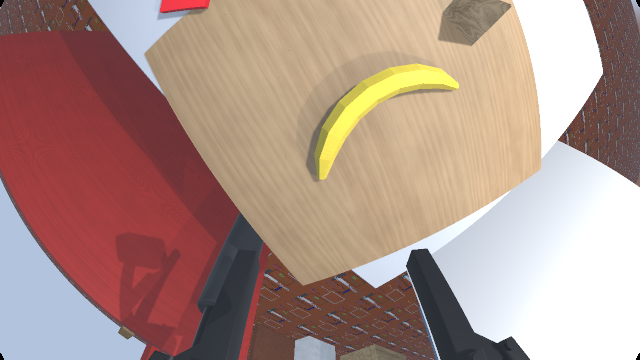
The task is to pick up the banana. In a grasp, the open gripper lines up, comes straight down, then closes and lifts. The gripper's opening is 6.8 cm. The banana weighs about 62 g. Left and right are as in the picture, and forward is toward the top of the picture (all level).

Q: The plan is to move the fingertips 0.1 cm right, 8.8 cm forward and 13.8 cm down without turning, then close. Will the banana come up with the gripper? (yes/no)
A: no

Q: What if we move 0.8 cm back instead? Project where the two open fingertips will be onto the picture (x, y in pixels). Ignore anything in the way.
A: (261, 272) and (404, 270)

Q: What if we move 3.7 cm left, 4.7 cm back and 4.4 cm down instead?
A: (233, 259) and (324, 263)

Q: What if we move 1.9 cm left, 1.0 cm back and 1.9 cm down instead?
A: (236, 245) and (361, 249)

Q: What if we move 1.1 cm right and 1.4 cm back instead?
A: (285, 281) and (420, 275)

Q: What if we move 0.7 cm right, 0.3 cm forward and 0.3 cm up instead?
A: (270, 260) and (424, 256)

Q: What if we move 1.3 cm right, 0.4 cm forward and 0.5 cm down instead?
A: (288, 246) and (431, 242)

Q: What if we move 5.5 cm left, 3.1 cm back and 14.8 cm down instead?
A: (243, 180) and (305, 181)

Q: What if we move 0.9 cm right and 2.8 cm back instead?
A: (284, 297) and (410, 292)
